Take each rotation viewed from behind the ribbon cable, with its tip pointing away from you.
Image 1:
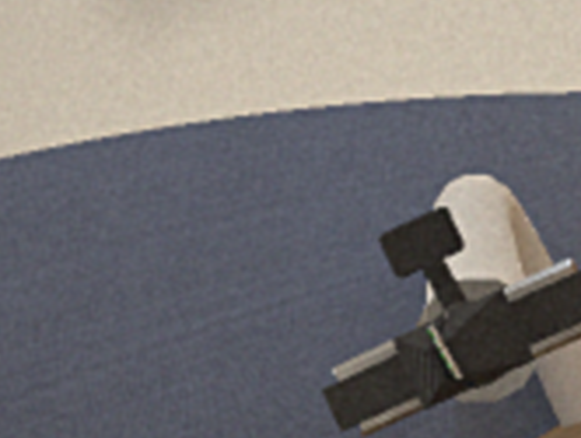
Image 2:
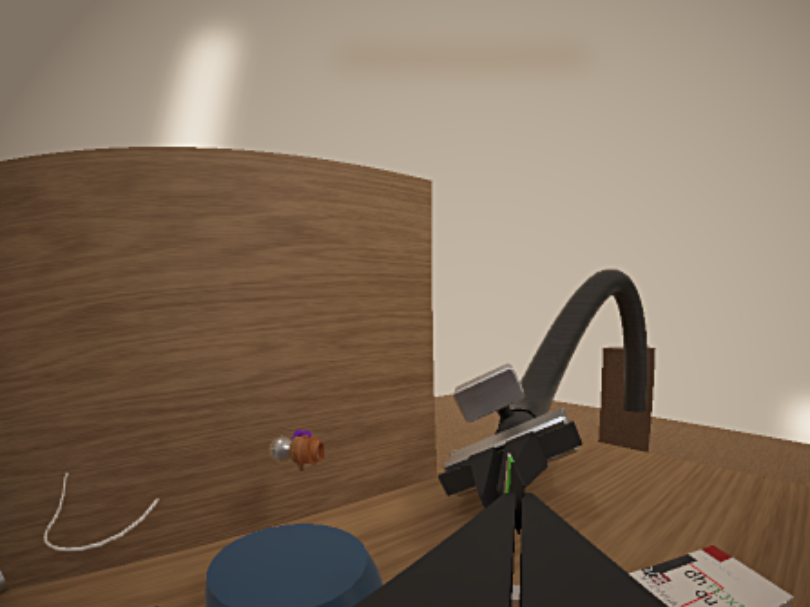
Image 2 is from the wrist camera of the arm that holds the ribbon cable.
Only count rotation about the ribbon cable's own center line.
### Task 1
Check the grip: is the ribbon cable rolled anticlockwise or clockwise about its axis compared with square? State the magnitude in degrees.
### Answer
4° clockwise
